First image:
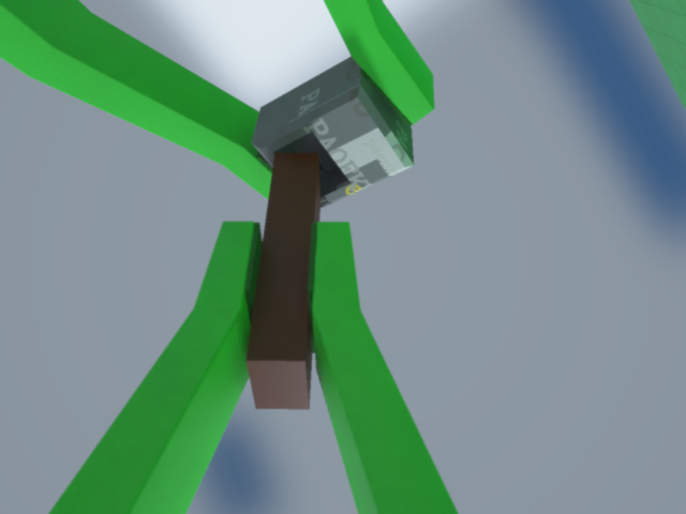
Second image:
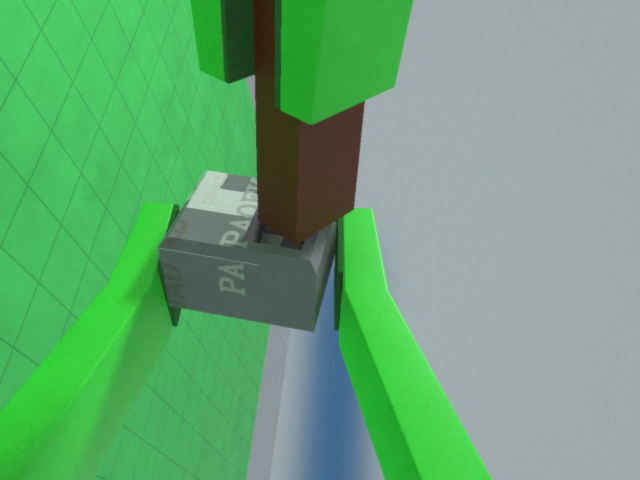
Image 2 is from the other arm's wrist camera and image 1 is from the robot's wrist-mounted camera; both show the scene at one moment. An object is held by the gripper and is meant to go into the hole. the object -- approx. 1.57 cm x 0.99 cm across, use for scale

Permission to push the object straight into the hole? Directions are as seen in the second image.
Not yet. Tilt the object's back end 3.1° nearer to the camera, pivoting on its tip. Roll it 31.9° anticlockwise, as seen from its back end. Move the object 4.4 mm to the left. Then slide it straight in.
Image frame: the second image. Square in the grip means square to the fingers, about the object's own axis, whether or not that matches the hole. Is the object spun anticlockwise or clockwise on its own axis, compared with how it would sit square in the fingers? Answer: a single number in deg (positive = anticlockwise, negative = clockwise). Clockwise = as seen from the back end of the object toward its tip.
0.0
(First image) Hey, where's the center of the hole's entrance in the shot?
[312, 167]
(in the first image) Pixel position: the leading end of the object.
[298, 179]
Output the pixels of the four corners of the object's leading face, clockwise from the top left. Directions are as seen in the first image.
[274, 152], [318, 152], [320, 204], [279, 204]
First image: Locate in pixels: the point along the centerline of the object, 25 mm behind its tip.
[291, 256]
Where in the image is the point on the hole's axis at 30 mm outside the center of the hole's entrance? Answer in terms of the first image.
[301, 257]
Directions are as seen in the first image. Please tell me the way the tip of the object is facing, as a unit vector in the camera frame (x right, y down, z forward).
[0.01, -0.73, 0.69]
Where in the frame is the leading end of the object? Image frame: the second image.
[306, 215]
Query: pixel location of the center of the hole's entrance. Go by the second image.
[283, 216]
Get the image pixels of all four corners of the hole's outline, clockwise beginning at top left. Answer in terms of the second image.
[266, 186], [320, 194], [301, 250], [242, 240]
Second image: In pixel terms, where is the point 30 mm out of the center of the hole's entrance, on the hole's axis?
[282, 67]
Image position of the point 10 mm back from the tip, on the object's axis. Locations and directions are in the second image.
[308, 169]
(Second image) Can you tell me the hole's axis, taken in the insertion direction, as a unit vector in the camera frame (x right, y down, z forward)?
[-0.04, 0.75, 0.66]
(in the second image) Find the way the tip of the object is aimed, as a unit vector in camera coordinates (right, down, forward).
[-0.05, 0.78, 0.62]
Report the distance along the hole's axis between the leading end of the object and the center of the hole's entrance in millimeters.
0.7 mm
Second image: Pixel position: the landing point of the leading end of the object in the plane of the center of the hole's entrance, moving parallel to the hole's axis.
[306, 217]
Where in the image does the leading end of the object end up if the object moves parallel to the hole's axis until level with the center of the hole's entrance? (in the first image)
[298, 177]
